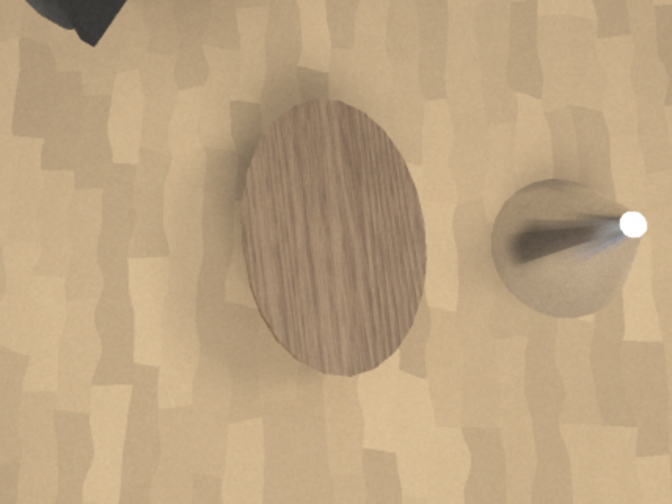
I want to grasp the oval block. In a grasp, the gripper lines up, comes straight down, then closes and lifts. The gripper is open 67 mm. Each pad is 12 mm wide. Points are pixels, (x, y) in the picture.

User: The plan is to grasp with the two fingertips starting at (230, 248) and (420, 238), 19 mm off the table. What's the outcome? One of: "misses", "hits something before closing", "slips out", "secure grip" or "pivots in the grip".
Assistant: secure grip
